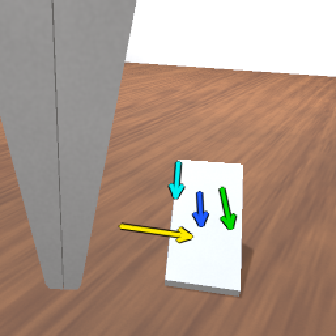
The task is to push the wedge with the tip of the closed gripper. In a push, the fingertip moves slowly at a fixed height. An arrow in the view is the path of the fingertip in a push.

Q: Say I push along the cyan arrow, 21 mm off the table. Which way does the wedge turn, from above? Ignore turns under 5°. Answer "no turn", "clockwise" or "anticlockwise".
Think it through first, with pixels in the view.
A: The push goes from (178, 163) to (175, 196).
In the view, it goes mostly down.
The center of mass is at (203, 225). Projected to the push's height, it's at (205, 210).
The push's line passes left of the center of mass.
Pushing down, left of the center of mass, turns it counterclockwise.
Answer: anticlockwise
